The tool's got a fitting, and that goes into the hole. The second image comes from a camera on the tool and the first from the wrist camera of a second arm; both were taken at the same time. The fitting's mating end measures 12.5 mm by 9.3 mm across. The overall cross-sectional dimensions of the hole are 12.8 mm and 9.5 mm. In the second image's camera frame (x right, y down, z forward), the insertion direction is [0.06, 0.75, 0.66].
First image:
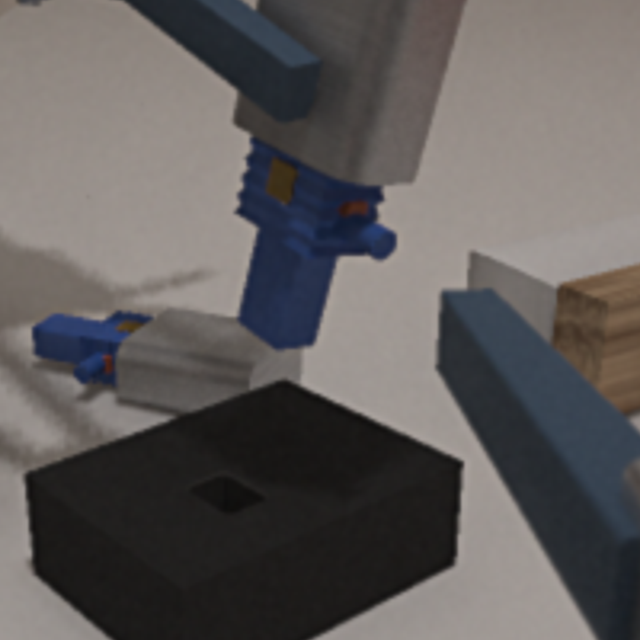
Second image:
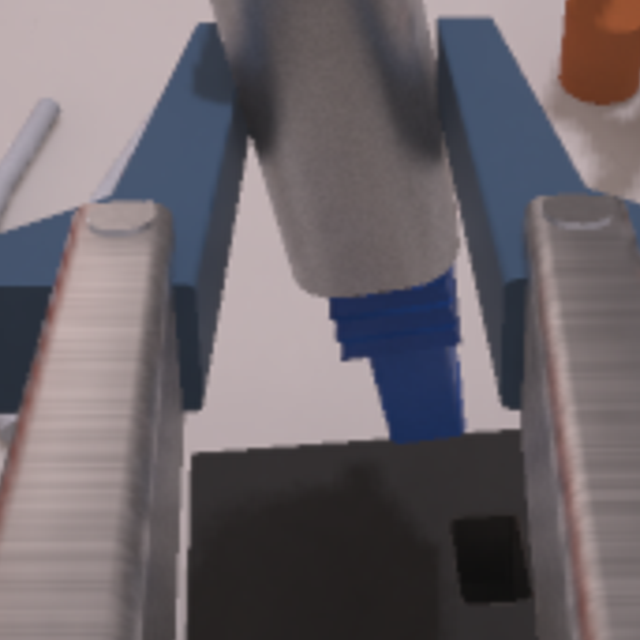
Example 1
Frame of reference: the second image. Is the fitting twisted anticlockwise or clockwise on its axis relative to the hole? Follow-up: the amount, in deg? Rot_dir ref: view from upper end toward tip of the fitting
Clockwise, 4°
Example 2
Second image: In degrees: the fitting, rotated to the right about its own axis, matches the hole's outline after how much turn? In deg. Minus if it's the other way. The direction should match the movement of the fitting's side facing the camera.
4
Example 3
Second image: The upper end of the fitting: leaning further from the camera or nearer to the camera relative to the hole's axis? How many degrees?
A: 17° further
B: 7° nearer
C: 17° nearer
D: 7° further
D
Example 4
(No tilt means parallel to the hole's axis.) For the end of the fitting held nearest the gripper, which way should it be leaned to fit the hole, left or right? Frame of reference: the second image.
right
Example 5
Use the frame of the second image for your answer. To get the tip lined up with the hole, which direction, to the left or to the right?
Right
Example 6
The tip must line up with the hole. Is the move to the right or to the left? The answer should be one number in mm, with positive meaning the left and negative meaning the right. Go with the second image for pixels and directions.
-9.0
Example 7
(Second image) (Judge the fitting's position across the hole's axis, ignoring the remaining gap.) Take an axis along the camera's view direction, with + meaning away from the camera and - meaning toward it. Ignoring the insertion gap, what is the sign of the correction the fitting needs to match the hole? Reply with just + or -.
-
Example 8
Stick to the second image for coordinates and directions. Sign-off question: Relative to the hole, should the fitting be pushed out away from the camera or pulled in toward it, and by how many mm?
In toward the camera, 2.5 mm
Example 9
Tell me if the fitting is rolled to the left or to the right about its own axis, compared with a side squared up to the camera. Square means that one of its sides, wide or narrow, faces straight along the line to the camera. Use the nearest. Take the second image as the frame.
Left
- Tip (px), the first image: [275, 333]
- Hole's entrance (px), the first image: [226, 491]
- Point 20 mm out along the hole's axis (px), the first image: [224, 394]
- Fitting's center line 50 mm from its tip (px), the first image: [344, 49]
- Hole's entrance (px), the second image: [490, 556]
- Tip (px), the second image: [426, 403]
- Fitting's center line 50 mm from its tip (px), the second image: [343, 63]
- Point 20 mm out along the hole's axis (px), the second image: [496, 475]
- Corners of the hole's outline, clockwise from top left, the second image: [449, 517], [516, 512], [533, 598], [462, 603]
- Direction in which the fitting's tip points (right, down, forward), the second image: [0.23, 0.82, 0.53]
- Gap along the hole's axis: 30.7 mm
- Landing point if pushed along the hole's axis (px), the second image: [425, 534]
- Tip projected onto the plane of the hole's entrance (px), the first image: [275, 485]
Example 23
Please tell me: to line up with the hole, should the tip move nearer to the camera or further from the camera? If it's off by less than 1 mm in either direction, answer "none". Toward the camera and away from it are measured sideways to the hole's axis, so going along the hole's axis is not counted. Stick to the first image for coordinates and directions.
Nearer
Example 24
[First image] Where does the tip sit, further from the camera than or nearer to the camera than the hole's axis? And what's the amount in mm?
Further, 2.3 mm
